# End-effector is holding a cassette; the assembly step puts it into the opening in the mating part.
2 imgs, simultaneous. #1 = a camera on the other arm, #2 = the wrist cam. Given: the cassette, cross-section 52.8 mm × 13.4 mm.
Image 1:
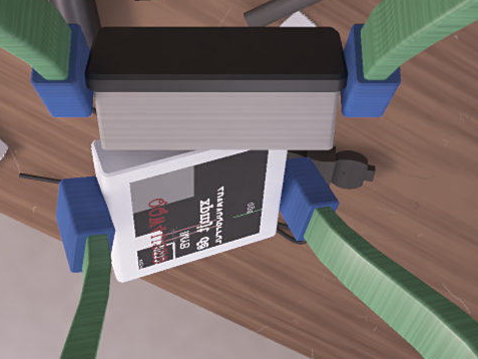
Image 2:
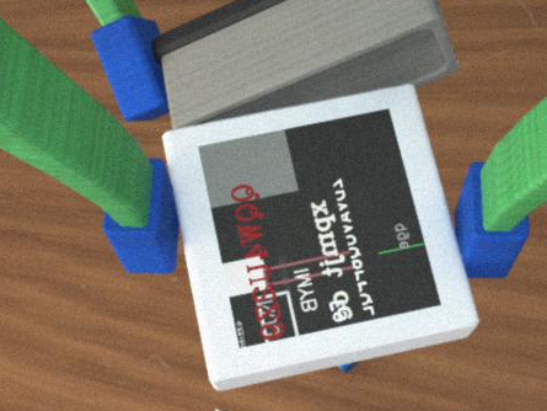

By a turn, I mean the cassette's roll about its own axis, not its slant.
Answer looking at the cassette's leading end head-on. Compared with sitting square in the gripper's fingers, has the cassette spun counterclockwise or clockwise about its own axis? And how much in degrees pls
Counterclockwise, 2°
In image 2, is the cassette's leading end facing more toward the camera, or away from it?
Away
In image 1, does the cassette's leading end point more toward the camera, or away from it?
Toward
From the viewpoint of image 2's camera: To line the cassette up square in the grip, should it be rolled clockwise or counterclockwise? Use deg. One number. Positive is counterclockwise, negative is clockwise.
+2
